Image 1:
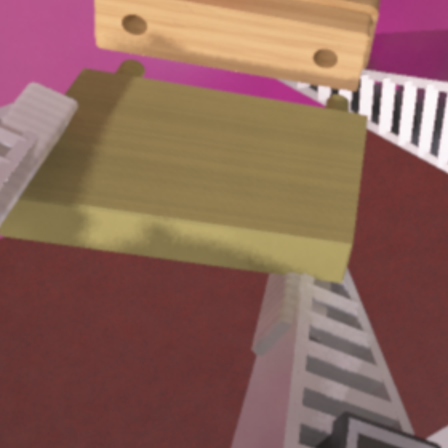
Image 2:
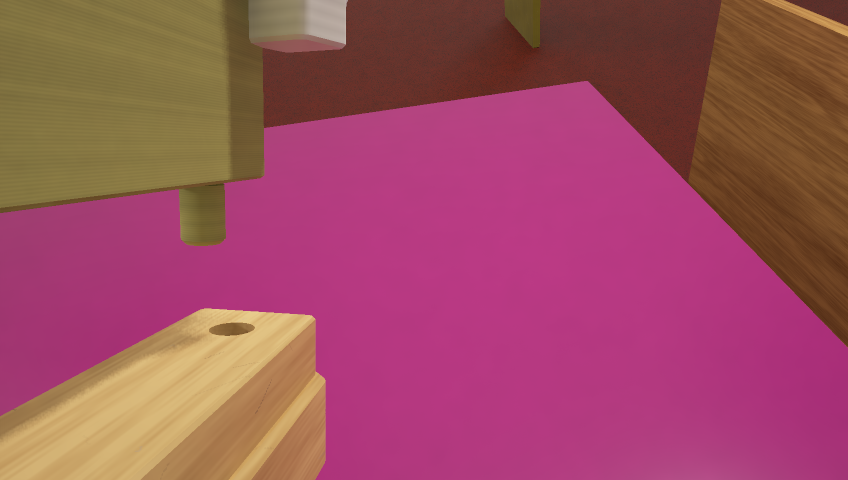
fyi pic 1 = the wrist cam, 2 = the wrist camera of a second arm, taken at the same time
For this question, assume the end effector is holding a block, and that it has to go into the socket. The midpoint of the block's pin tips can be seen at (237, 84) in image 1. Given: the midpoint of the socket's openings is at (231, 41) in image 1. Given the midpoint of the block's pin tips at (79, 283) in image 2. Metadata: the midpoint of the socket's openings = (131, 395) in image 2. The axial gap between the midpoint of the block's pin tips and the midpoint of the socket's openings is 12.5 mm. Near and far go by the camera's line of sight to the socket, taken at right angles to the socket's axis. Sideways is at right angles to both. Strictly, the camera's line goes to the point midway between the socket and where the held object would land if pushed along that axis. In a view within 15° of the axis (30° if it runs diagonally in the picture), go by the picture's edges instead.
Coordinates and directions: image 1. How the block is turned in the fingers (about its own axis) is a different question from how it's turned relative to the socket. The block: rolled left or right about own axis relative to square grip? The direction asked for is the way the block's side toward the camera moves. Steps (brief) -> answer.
Across its leading end, its midline runs from (121, 64) to (349, 103)
Square in the fingers, that would run from (130, 32) to (335, 131)
So it's rolled about 22° left
So: left

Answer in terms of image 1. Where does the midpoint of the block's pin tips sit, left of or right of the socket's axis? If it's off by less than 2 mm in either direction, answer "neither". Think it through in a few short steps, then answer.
Leading end at (237, 84), socket at (231, 41)
Gap along the axis ≈ 12.5 mm
Pushed straight in, it lands at (251, 49)
Its miss has a component of 21.7 px right
Scale that way ≈ 4.29 px/mm
Offset = 21.7 / 4.29 = 5.1 mm
So: right
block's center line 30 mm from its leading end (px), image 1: (193, 196)
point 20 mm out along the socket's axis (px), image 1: (204, 100)
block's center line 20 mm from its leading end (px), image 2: (64, 48)
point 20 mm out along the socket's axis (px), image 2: (121, 194)
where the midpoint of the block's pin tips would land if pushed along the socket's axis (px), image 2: (87, 416)
